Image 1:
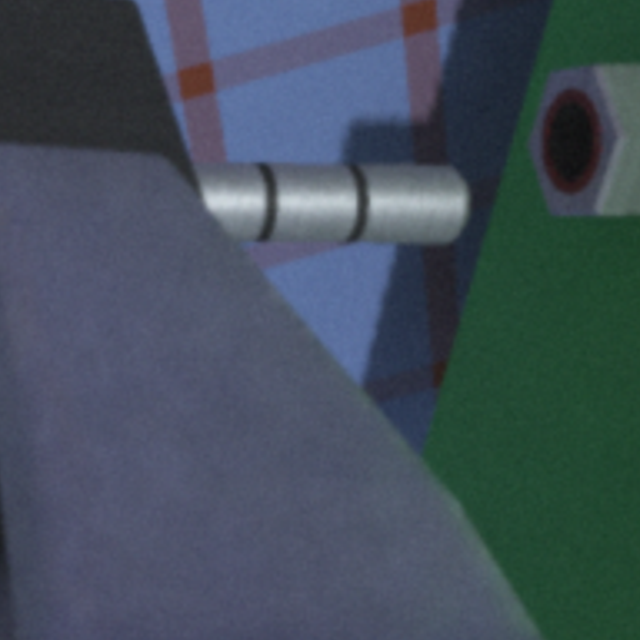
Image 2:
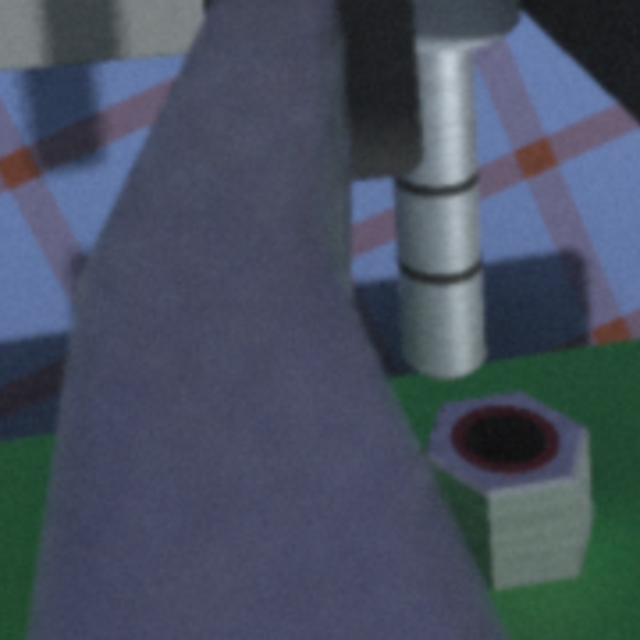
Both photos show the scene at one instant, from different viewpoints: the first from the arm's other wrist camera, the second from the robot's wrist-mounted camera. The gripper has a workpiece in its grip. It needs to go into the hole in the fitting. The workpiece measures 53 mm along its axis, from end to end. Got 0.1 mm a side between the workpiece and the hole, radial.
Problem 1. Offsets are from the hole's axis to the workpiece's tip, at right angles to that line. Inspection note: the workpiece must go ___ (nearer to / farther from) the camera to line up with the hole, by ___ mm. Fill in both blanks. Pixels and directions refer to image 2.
Farther from, 2.7 mm
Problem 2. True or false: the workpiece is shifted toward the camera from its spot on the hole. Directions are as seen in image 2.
True
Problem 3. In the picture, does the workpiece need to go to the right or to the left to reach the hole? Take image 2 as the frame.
It needs to go to the right.
